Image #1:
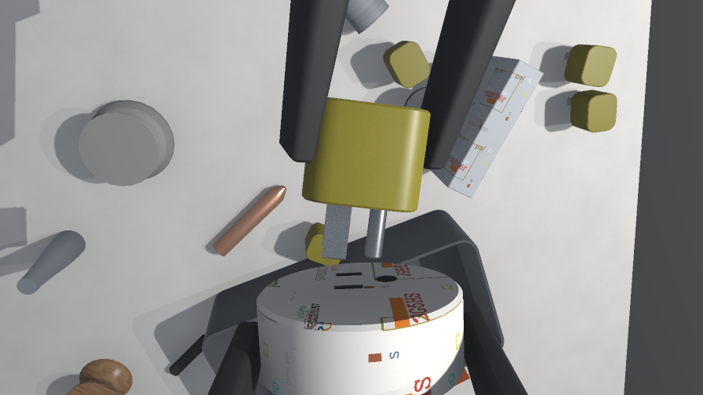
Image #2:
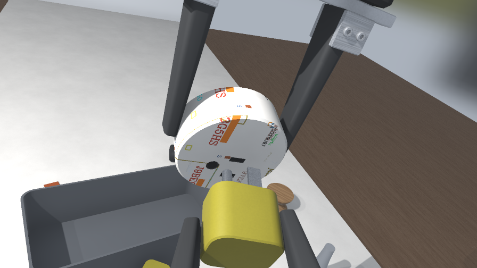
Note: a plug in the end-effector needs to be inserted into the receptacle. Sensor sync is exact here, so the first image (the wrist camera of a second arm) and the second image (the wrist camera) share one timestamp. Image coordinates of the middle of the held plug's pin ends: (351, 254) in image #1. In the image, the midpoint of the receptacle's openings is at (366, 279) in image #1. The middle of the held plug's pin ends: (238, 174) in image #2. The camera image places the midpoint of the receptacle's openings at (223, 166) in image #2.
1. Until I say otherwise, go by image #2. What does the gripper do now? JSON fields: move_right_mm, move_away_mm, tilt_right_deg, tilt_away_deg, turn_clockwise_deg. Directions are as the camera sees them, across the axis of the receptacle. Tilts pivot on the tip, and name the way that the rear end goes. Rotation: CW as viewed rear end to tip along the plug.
{"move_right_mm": -6.7, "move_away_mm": 3.9, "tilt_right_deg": 8, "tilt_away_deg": 5, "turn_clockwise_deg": 3}
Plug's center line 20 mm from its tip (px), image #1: (360, 183)
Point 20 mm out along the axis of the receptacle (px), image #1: (363, 212)
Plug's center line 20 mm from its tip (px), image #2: (240, 209)
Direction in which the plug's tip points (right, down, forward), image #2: [-0.03, -0.69, 0.72]
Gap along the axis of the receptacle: 9 mm
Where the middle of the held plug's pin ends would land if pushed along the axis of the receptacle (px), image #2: (235, 159)
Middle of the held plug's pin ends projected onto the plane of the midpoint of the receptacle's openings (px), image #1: (353, 287)
